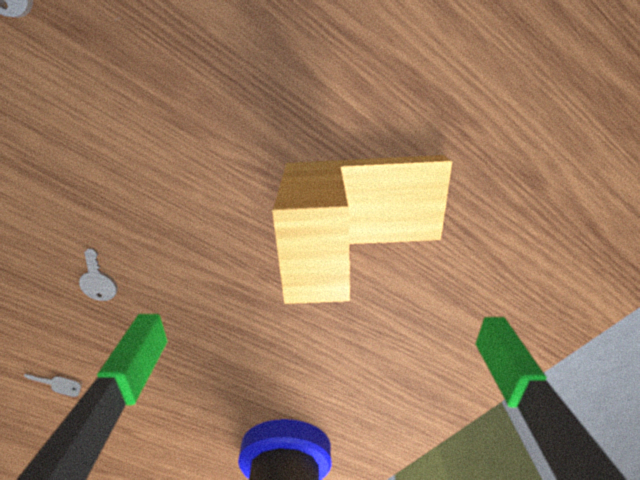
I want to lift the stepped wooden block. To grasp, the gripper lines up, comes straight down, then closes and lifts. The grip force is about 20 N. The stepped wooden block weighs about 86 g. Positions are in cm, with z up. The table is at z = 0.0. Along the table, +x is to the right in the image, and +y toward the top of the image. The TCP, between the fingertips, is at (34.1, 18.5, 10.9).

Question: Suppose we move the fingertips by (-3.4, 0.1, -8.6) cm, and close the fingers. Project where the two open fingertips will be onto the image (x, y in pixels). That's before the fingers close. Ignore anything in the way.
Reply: (165, 215) and (354, 218)

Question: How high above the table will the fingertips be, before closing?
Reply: 2.3 cm

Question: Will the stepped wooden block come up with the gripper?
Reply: Yes.
